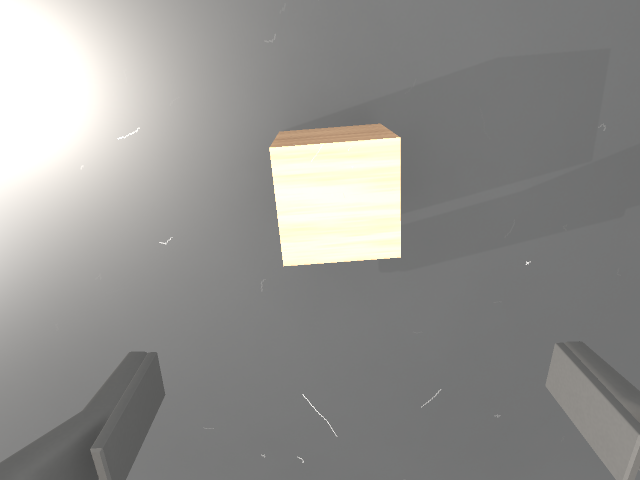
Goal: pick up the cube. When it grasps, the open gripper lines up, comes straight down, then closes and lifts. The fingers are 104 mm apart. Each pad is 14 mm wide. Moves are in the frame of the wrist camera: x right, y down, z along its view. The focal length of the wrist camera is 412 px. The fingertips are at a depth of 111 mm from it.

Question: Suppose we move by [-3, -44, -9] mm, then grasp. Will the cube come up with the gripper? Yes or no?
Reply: Yes
